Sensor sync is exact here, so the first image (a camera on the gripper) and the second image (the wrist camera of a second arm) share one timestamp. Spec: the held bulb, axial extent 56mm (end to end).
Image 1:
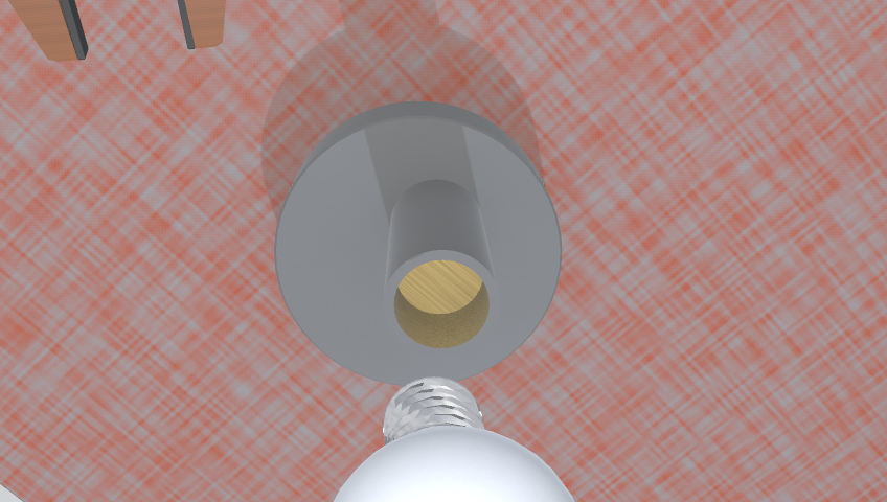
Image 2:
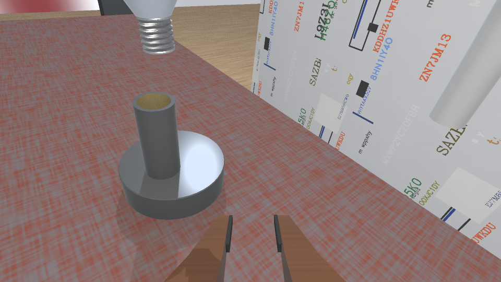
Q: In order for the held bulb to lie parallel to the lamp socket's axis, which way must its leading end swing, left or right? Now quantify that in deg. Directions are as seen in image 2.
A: Left, 3°
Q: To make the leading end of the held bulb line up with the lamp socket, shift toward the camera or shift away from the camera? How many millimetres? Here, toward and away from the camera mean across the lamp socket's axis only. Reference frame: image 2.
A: Toward, 8 mm
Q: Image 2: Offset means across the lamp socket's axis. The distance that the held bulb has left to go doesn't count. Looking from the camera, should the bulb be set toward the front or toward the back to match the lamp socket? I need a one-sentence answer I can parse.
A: It should be set toward the front.
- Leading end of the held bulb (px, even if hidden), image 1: [432, 418]
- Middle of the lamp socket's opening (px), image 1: [441, 305]
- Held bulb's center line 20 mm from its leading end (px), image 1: [442, 485]
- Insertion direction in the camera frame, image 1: [-0.03, -0.33, 0.94]
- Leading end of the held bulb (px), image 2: [159, 49]
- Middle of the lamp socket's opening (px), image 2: [154, 100]
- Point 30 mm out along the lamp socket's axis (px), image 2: [146, 46]
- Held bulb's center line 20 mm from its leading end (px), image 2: [152, 7]
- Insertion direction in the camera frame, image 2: [-0.10, 0.79, 0.61]
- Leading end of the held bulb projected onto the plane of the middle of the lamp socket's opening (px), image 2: [164, 93]
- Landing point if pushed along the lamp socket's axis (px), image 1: [430, 352]
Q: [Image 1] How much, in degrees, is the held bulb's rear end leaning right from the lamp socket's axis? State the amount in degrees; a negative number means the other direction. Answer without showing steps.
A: 3
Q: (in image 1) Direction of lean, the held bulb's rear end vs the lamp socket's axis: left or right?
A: Right
